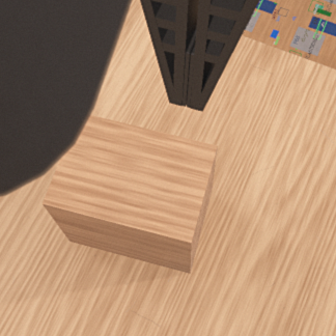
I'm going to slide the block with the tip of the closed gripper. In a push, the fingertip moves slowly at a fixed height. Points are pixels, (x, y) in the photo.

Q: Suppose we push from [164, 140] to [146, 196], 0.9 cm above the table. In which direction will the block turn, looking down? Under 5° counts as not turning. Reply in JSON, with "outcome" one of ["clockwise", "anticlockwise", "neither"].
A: {"outcome": "neither"}
